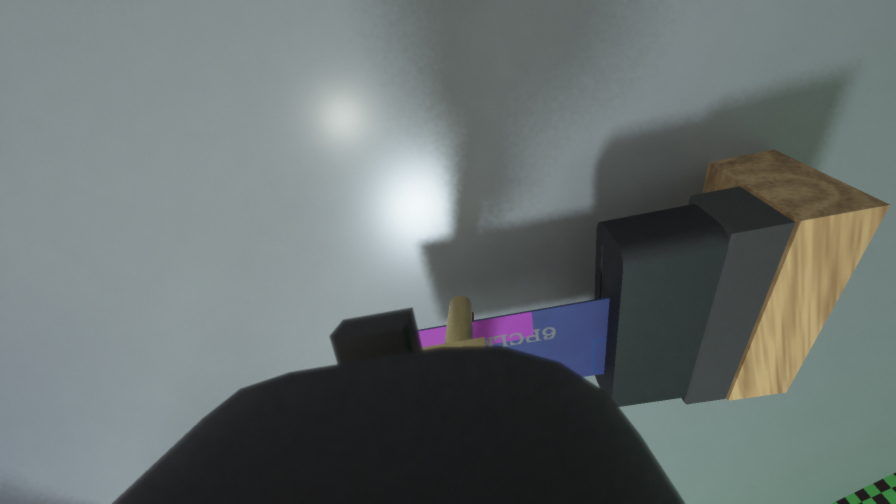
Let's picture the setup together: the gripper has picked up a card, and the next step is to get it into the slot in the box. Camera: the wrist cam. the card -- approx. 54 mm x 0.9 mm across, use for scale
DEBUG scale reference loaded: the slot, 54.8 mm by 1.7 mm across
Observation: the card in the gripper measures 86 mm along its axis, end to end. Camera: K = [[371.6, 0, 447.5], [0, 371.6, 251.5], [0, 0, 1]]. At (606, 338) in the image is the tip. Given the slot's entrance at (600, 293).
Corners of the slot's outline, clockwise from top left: (601, 245), (603, 247), (599, 333), (598, 331)
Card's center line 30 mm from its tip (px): (542, 349)
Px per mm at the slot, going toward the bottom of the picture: 2.2
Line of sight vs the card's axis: 75°
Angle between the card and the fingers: 90°
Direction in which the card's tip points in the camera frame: [0.98, -0.19, -0.09]
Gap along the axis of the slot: 0.1 mm
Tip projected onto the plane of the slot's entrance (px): (606, 338)
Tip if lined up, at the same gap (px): (600, 293)
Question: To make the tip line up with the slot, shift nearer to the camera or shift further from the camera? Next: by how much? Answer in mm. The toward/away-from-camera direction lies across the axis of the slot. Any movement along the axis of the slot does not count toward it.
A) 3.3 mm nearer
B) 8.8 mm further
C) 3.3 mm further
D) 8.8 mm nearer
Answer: D
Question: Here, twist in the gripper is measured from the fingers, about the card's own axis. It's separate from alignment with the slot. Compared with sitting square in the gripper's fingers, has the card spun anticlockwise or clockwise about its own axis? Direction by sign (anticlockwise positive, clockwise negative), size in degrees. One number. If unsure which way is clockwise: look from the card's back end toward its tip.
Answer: -25
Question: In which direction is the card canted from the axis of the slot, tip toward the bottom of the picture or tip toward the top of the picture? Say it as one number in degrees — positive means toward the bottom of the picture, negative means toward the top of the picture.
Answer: 0
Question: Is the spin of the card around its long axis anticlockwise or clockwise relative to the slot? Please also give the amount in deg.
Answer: Clockwise, 1°
